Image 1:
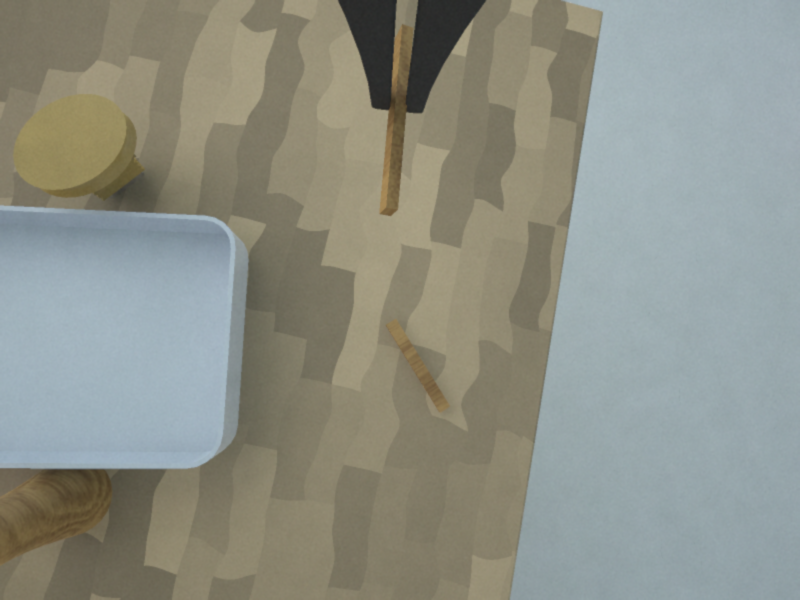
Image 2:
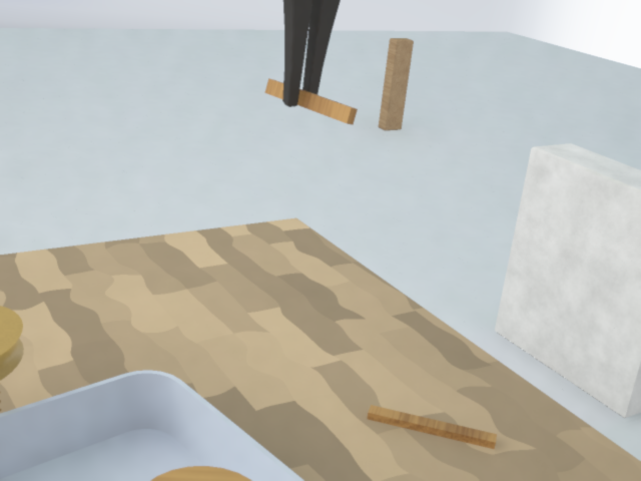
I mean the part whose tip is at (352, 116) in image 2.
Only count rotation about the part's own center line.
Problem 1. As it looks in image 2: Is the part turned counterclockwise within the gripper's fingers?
No
